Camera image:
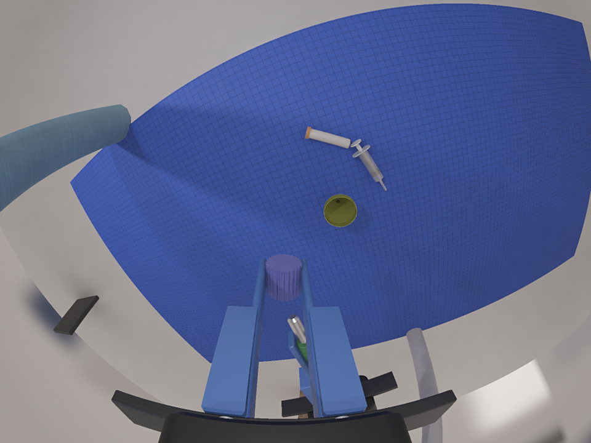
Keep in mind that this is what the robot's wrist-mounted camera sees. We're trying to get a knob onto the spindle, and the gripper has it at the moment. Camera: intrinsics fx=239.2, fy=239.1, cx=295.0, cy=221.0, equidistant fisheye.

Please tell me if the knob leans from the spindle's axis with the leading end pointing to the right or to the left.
Left
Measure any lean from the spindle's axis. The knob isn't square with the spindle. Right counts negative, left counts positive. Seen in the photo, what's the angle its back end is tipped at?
-20.6°
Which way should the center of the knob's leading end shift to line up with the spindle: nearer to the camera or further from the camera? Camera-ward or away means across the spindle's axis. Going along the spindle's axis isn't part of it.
Nearer
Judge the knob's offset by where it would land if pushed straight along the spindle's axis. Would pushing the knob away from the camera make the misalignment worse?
Yes
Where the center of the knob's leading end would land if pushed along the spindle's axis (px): (290, 304)
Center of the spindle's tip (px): (292, 316)
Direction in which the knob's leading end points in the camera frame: [-0.03, 0.94, 0.34]
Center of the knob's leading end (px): (283, 290)
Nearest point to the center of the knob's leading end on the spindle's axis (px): (285, 302)
